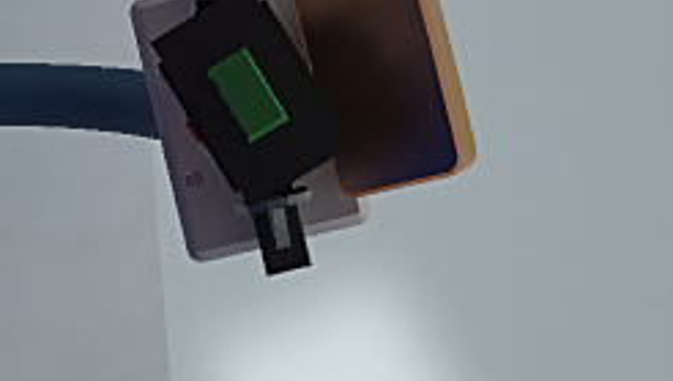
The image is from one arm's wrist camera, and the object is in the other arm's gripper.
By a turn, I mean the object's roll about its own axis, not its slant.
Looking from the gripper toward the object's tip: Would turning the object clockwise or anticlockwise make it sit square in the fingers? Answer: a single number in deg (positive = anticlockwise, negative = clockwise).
17
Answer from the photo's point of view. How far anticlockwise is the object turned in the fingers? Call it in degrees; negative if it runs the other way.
17
